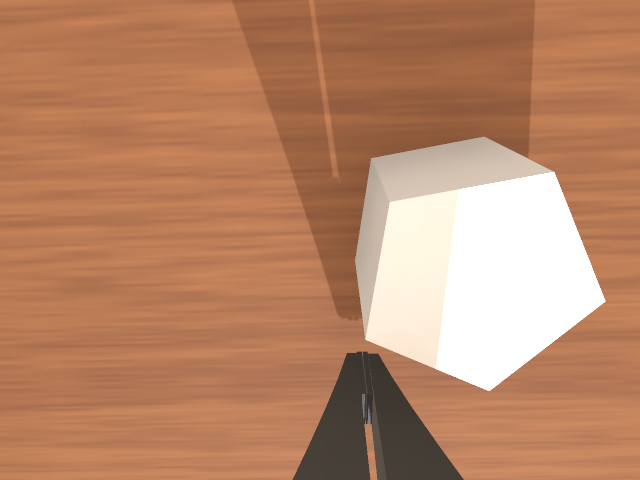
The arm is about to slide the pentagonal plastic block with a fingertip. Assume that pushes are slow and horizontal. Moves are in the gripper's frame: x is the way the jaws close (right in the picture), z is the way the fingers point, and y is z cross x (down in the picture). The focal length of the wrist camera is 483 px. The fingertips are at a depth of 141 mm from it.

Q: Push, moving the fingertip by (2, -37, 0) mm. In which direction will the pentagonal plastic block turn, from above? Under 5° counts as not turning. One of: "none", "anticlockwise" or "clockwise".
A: clockwise

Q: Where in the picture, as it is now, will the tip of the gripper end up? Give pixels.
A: (373, 246)
